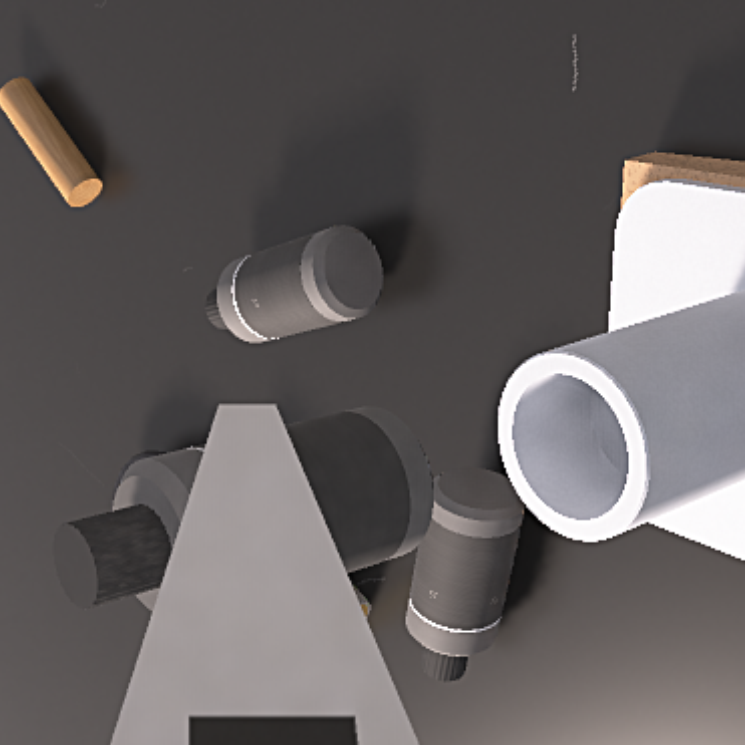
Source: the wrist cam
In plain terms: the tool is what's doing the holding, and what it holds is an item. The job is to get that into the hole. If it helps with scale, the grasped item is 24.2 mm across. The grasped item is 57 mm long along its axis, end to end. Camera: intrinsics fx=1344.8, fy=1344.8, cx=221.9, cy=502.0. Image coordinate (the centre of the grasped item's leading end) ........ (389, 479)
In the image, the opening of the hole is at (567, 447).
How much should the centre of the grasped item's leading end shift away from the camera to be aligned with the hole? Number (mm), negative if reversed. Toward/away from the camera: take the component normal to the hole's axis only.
-5.8

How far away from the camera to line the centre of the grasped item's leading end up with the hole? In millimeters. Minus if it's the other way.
-5.8

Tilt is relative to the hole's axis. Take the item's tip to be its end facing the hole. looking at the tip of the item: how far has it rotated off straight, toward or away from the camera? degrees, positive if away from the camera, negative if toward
+3°

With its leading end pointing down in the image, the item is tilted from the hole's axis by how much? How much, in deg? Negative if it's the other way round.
3

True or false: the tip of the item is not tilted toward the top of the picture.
True

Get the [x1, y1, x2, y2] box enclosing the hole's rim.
[512, 374, 628, 520]

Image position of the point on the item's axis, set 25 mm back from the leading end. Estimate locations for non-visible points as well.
(264, 513)

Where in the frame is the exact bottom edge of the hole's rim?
(594, 518)

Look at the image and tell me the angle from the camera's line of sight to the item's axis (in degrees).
50

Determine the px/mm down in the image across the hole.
6.0

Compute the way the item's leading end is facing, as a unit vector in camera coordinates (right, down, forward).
[0.81, -0.22, 0.54]

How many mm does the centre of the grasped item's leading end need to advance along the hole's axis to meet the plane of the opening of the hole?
32.9 mm

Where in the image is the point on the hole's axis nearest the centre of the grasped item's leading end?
(421, 501)

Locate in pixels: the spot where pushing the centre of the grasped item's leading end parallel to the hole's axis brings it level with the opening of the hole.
(534, 428)

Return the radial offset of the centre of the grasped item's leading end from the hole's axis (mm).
7.7
